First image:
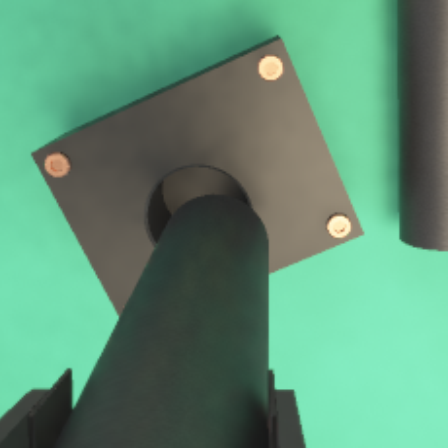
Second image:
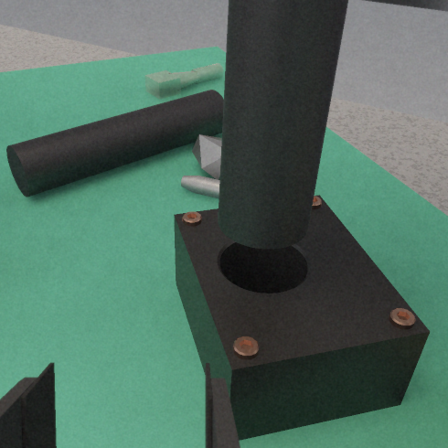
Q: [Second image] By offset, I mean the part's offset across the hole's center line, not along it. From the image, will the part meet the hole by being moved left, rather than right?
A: No

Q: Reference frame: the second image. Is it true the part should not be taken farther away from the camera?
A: No

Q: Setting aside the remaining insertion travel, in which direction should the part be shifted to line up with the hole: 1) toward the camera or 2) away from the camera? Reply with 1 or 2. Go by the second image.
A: 2

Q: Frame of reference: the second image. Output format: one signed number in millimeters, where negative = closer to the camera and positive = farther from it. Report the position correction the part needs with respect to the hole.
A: 5.7
